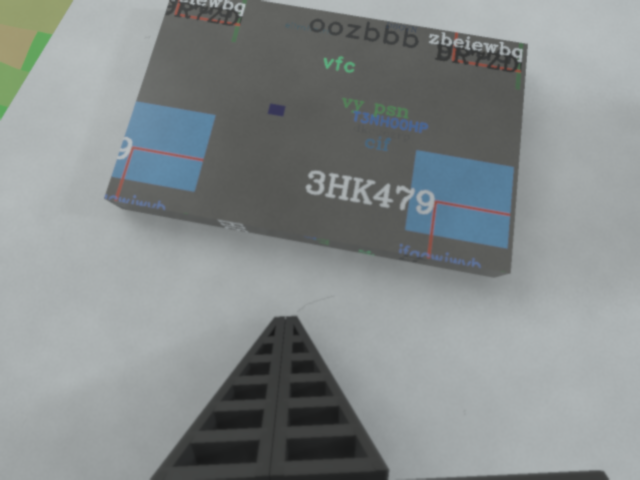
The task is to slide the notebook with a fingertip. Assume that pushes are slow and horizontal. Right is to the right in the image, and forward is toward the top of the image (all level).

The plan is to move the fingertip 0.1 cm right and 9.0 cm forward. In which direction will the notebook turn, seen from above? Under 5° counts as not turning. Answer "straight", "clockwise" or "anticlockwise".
clockwise

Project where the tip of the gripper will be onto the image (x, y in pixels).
[292, 81]
